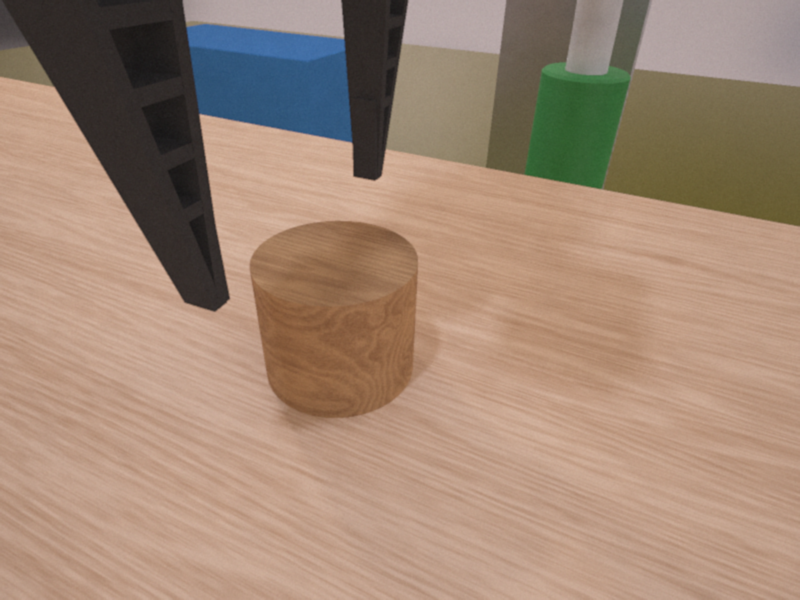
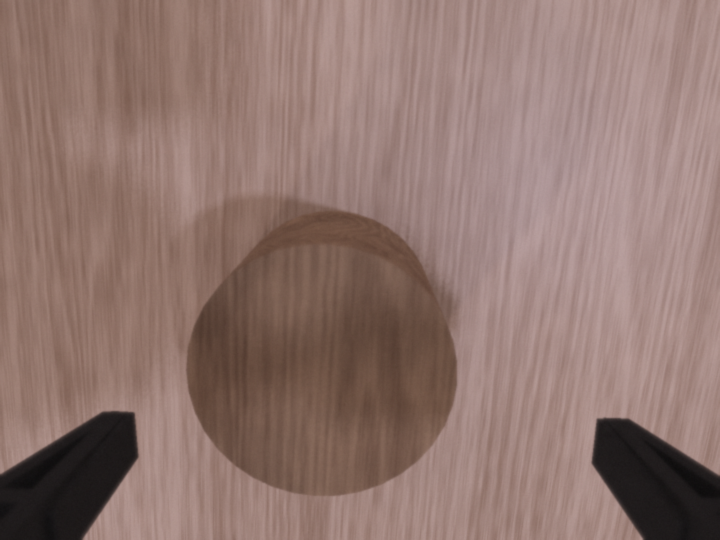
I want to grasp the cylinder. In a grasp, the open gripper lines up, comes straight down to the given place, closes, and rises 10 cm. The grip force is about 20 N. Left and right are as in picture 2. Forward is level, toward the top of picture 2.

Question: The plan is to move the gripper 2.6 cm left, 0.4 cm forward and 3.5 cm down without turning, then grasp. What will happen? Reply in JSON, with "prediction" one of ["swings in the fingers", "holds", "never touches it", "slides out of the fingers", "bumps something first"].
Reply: {"prediction": "bumps something first"}

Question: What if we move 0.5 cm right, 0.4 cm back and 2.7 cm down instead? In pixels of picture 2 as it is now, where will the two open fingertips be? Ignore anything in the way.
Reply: [208, 390] and [569, 395]
